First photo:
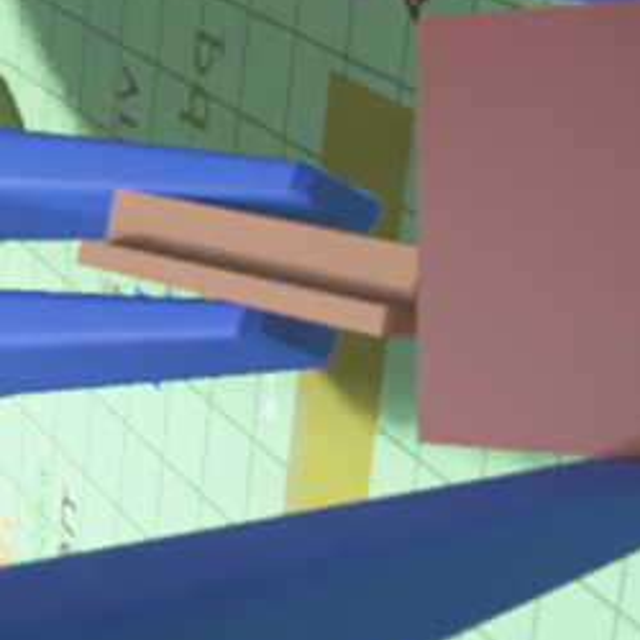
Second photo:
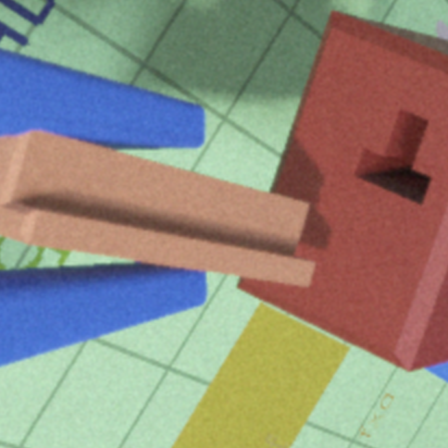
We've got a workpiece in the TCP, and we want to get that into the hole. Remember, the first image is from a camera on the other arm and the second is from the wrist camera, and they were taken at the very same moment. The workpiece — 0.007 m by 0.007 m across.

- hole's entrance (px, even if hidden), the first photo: [488, 166]
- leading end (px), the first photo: [430, 295]
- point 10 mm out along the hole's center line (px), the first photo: [392, 169]
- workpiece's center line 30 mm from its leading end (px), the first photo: [186, 243]
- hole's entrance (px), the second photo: [401, 152]
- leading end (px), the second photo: [288, 238]
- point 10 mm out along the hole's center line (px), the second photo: [351, 149]
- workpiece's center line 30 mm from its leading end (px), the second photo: [85, 195]
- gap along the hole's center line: 9.5 mm
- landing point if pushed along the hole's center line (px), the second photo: [338, 235]
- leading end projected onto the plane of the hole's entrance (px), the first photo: [521, 298]

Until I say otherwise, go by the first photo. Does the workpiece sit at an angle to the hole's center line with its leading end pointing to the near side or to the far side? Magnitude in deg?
near side, 1 degree

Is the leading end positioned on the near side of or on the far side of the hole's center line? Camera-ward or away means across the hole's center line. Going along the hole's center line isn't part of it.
far side

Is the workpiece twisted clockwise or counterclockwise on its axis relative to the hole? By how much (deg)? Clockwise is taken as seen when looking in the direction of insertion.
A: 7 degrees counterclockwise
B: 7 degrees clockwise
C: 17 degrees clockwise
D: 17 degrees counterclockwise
A

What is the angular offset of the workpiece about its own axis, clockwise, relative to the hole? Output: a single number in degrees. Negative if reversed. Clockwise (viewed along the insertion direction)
-7

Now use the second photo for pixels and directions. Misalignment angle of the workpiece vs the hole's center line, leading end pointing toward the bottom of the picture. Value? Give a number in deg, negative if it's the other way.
7

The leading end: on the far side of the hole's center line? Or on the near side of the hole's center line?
far side

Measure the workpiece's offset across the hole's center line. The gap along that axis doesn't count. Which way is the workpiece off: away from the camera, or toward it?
away
